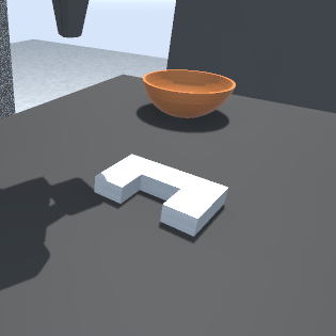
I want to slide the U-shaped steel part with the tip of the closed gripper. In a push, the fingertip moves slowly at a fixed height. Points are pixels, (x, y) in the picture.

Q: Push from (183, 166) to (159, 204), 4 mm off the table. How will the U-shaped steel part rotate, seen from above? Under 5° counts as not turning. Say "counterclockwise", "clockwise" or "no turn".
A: clockwise
